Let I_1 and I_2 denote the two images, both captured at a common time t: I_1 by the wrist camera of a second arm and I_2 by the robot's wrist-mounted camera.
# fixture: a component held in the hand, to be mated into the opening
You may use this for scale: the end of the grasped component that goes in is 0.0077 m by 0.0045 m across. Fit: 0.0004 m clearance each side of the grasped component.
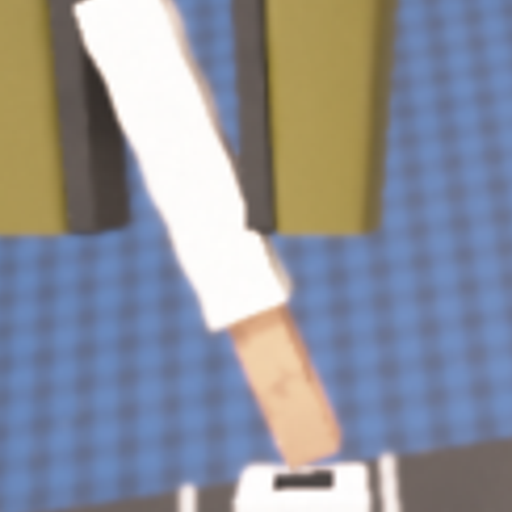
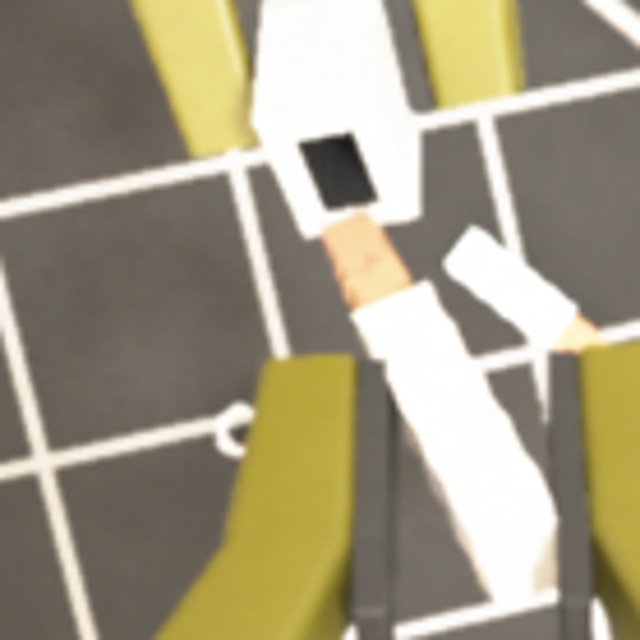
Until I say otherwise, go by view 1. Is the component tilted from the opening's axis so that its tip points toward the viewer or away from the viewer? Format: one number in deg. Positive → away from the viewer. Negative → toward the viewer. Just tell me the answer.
+0.1
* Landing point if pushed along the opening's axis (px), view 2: [355, 241]
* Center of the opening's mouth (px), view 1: [303, 481]
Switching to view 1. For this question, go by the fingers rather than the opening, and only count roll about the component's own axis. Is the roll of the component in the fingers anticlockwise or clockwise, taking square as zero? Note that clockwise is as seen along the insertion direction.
Anticlockwise
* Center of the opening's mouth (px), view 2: [338, 172]
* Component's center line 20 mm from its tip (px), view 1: [221, 231]
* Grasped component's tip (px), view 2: [355, 248]
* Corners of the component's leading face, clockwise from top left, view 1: [294, 452], [341, 434], [338, 451], [289, 470]
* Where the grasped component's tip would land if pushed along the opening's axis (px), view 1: [316, 463]
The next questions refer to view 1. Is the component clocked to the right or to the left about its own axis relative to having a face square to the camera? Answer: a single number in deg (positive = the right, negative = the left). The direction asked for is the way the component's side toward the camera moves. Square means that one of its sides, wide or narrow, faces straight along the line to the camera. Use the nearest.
-6.9
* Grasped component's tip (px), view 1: [316, 452]
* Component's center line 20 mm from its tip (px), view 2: [433, 392]
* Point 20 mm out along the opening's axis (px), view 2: [331, 344]
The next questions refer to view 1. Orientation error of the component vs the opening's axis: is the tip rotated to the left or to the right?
Right
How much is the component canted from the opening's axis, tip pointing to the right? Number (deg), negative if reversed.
+20.3
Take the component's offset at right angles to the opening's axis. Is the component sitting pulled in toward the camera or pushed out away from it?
Pushed out away from the camera, 8 mm.
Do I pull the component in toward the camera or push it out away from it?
Pull it in toward the camera, 8 mm.
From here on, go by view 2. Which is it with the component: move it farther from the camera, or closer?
Move it closer to the camera, 8 mm.
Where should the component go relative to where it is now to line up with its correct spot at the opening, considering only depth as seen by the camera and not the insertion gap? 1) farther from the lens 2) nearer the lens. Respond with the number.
2
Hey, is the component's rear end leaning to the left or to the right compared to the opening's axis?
Right
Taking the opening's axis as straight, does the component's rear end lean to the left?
No
